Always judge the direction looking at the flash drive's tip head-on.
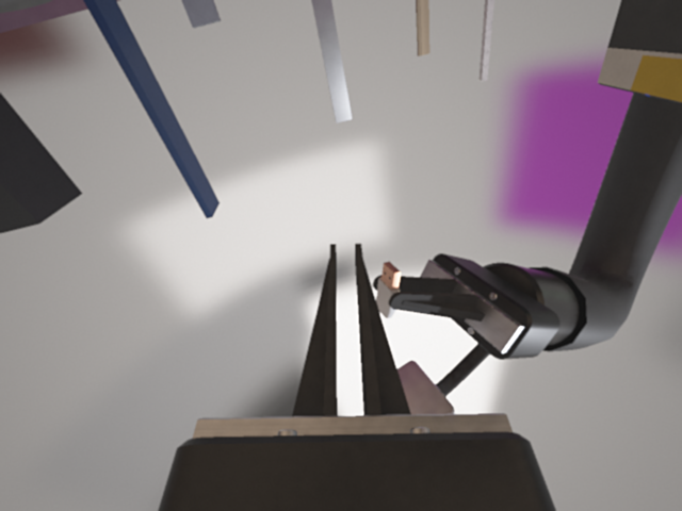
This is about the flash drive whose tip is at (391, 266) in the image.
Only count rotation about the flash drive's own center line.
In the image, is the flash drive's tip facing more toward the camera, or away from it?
Toward
